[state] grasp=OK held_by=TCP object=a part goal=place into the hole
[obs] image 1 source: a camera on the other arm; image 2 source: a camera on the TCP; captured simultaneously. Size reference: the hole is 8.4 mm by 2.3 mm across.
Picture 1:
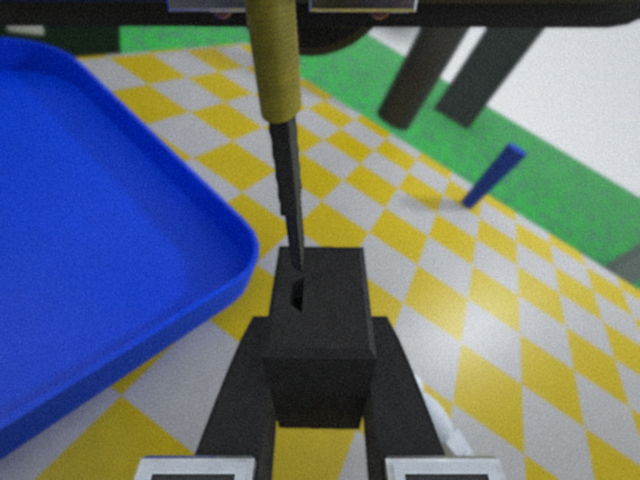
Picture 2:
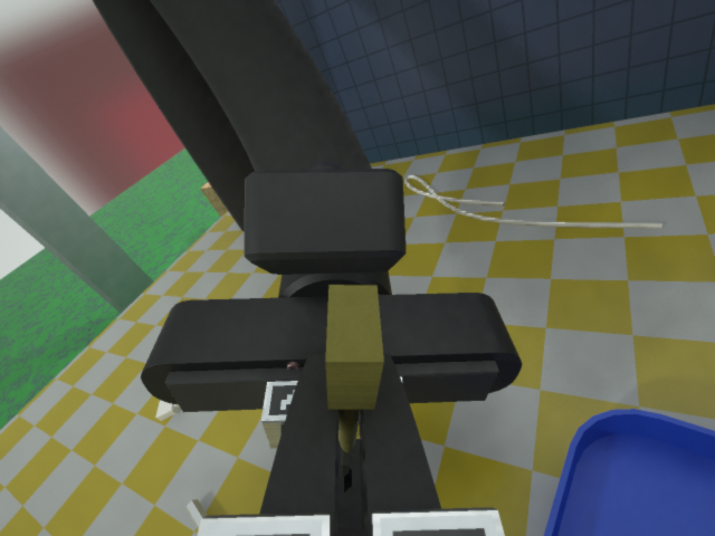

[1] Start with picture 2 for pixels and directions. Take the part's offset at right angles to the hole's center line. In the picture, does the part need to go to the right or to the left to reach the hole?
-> It needs to go to the right.

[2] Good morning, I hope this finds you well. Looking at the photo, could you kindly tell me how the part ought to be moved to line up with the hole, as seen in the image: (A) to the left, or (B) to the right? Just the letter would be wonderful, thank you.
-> B

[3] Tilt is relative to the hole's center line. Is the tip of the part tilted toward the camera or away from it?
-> away

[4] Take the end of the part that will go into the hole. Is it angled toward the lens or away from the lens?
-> Away from the lens

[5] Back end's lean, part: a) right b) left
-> a

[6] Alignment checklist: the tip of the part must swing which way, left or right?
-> right
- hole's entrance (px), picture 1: [297, 293]
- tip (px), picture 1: [298, 257]
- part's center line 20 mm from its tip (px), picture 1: [285, 139]
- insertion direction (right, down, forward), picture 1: [0.00, 0.73, 0.68]
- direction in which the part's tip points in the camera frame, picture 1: [0.03, 0.77, 0.64]
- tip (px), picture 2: [345, 464]
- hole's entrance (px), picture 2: [347, 477]
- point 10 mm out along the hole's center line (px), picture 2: [347, 463]
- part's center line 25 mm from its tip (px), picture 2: [347, 426]
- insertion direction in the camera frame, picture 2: [-0.01, 0.76, 0.65]
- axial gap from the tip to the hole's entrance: 9.4 mm
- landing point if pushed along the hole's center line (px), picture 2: [345, 477]
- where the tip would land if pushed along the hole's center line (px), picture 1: [300, 293]

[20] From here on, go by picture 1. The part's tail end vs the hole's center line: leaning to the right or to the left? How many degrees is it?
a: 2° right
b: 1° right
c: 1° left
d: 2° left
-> d

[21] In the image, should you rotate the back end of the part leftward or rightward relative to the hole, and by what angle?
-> Rightward, 2°
